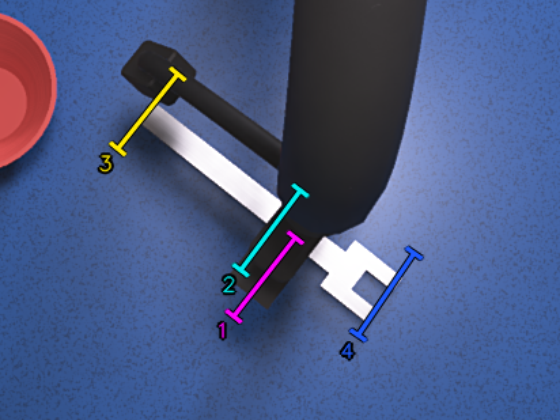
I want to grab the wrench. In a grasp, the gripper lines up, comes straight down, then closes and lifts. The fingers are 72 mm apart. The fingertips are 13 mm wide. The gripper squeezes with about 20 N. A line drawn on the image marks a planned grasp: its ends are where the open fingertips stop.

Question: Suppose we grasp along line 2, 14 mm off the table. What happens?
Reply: The fingers miss it, and close on air.
